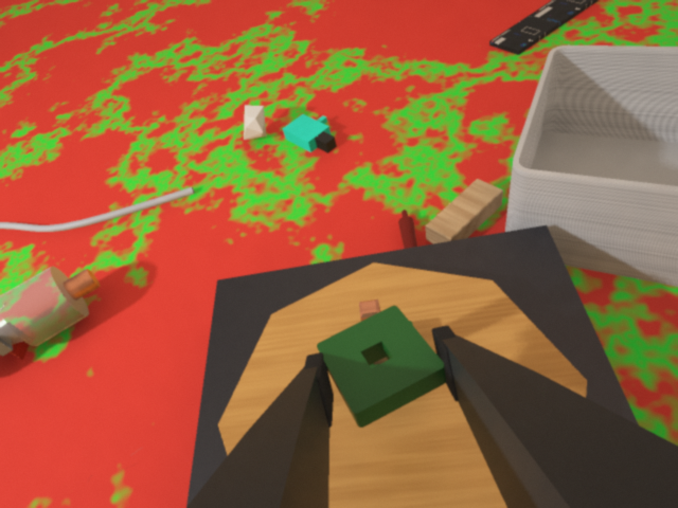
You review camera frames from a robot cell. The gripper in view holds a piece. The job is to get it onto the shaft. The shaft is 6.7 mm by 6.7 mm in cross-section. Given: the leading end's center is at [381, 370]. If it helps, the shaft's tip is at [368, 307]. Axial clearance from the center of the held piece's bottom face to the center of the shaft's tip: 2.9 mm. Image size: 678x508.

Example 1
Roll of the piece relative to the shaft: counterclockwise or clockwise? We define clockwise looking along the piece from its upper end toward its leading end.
Counterclockwise
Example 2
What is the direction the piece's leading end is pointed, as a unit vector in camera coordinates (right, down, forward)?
[0.25, 0.73, 0.64]
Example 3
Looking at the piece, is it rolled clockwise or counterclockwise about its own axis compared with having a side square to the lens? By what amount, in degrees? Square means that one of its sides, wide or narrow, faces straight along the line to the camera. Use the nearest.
14° counterclockwise
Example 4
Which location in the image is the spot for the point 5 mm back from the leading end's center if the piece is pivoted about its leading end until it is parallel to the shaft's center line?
[379, 362]
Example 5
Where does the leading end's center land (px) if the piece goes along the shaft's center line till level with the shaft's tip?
[382, 374]
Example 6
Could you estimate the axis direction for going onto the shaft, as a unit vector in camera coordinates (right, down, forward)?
[0.21, 0.61, 0.76]
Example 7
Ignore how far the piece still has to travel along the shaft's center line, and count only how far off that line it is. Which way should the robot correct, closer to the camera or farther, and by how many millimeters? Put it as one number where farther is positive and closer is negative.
+25.1 mm
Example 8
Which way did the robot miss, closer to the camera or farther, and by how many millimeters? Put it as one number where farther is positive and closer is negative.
-25.1 mm
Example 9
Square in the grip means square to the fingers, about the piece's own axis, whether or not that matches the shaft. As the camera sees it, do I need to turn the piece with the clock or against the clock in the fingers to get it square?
with
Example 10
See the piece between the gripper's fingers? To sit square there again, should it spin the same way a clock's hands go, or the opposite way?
It should spin the same way as a clock's hands, by 18°.
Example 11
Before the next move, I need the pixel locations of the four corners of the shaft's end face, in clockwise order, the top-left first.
[361, 302], [375, 300], [376, 311], [362, 313]
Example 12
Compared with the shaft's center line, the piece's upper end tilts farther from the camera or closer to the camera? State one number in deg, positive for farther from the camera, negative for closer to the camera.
10
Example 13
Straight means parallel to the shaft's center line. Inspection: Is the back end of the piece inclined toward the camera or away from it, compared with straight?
The back end is inclined 10° away from the camera.
